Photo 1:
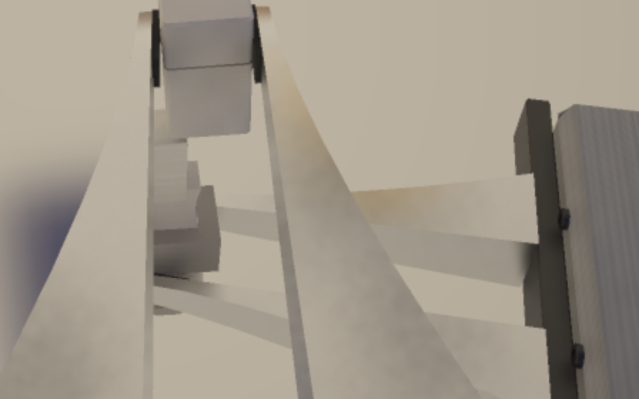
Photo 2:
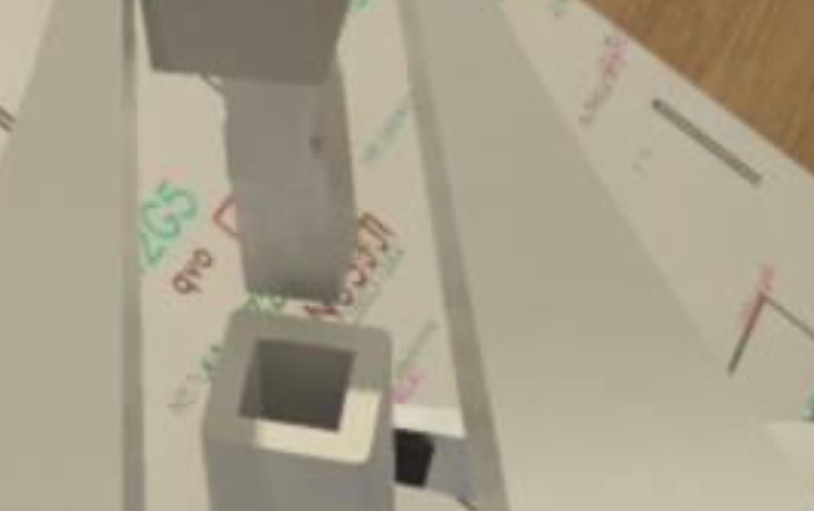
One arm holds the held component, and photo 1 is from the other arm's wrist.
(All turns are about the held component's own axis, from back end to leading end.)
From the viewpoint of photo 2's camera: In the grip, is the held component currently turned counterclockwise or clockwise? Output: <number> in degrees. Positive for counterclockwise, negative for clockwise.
-16
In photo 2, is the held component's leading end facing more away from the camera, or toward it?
away
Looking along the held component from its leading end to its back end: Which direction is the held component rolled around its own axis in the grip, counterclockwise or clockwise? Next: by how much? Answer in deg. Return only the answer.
counterclockwise, 16°
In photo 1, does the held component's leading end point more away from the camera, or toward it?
toward
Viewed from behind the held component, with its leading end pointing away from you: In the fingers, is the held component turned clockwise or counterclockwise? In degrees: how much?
clockwise, 16°
